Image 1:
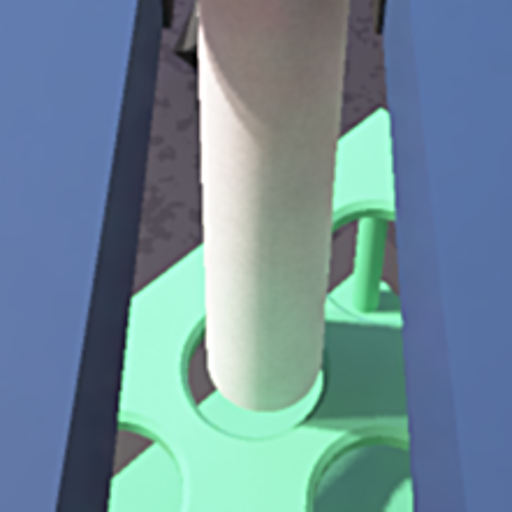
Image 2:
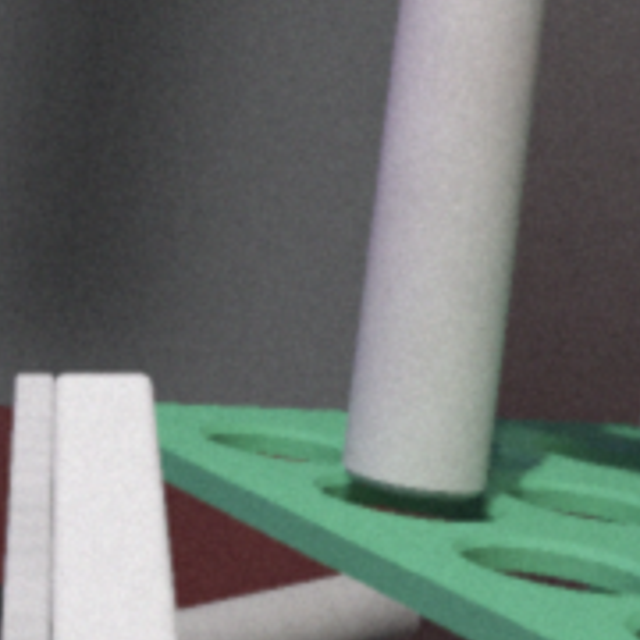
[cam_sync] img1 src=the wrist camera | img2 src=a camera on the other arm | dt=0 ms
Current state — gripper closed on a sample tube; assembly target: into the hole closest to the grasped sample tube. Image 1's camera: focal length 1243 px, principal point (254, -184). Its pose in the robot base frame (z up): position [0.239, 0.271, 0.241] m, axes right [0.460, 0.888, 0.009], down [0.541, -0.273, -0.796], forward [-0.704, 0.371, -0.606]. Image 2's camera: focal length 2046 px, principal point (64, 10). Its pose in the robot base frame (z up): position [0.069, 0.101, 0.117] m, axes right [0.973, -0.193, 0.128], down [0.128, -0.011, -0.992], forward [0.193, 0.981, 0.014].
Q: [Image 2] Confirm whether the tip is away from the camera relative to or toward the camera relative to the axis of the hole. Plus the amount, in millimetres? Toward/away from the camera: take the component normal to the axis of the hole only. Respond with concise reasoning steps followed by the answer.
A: Image 2: tip at (412, 482), hole at (408, 497)
Image 1: tip at (264, 360), hole at (255, 365)
Let g be the gap along the axis, d the offset away from image 2's camera, and s the offset to the right in image 2
s ≈ 0.2 mm
In image 2 it looks 1.6 mm out along the axis: 0.98 g + 0.19 d = 1.6
In image 1 it looks 1.4 mm across the axis (right is positive): 0.99 d + 0.11 s = 1.4
Solving: g = 1.4 mm, d = 1.4 mm
Answer: away, 1.4 mm
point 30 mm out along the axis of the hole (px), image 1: (257, 241)
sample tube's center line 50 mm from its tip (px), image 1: (270, 134)
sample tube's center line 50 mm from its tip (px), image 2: (468, 38)
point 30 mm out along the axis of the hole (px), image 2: (442, 228)
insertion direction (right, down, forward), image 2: [-0.13, 0.99, -0.01]
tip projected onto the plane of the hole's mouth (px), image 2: (410, 495)
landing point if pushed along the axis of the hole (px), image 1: (264, 365)
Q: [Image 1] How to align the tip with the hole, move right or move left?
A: left
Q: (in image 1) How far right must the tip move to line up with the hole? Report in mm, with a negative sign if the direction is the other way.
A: -1.4
